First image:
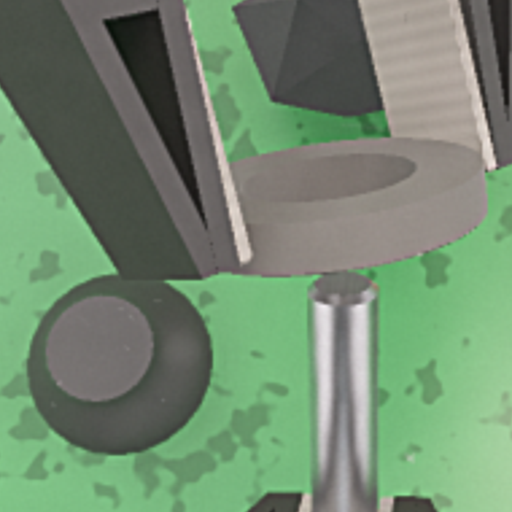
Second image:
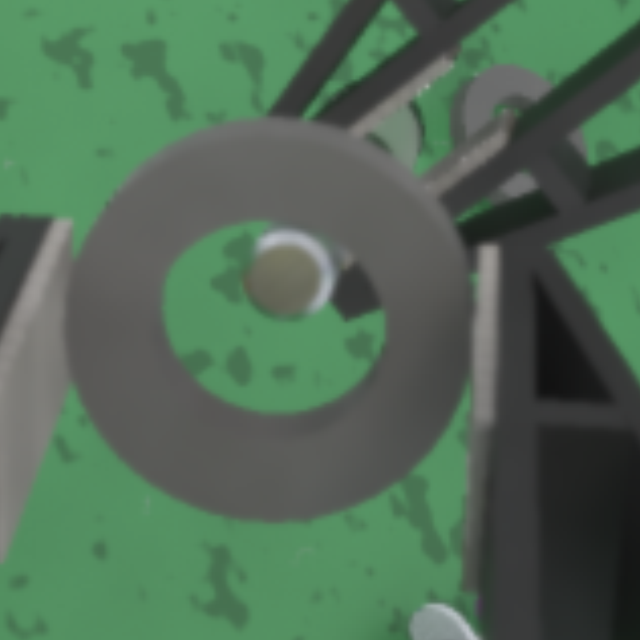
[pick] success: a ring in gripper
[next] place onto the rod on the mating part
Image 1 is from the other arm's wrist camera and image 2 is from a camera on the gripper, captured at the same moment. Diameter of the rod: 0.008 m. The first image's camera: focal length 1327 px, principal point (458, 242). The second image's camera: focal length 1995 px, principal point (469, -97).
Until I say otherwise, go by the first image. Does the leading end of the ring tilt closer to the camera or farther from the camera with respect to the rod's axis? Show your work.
If it were straight, the ring would be seen about 67° from end-on
It's seen about 74° from end-on
Its back end leans 74 - 67 = 7° farther from the camera, so its leading end points closer to the camera
Final answer: closer
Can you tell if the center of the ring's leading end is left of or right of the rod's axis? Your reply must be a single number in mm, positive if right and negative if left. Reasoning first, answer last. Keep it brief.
Leading end at (335, 225), rod at (342, 283)
Gap along the axis ≈ 6.6 mm
Pushed straight on, it lands at (336, 280)
Its miss has a component of 6.5 px left
Scale that way ≈ 9.14 px/mm
Offset = 6.5 / 9.14 = 0.7 mm
Final answer: -0.7
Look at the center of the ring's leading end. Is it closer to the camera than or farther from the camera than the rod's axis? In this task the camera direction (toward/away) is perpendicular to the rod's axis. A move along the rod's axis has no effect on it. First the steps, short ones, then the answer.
The first image: leading end at (335, 225), rod at (342, 283)
The second image: leading end at (276, 307), rod at (285, 278)
Let g be the gap along the axis, d the offset away from the first image's camera, and s the offset to the right in the first image
s ≈ -0.7 mm
In the first image it looks 6.3 mm out along the axis: 0.9 g + 0.43 d = 6.3
In the second image it looks 2.4 mm out along the axis: 0.23 g + 0.94 d - 0.25 s = 2.4
Solving: g = 6.6 mm, d = 0.7 mm
Final answer: farther
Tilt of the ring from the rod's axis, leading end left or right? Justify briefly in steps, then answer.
Leading end at (335, 225)
10 mm back along its center line: (323, 135)
If it were straight, that would be at (334, 137)
The difference has a component of 11.4 px left
At about 9.53 px/mm, that's 11.4 / 9.53 = 1.2 mm
Its back end leans asin(1.2 / 10) = 7° that way, so its leading end points right
Final answer: right
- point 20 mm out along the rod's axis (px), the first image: (341, 108)
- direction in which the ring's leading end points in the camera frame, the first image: [0.10, 0.95, 0.30]
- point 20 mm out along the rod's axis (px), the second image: (255, 331)
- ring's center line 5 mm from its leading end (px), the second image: (269, 330)
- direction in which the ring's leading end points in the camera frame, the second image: [0.02, -0.17, 0.98]
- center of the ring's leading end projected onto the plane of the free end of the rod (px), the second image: (285, 290)
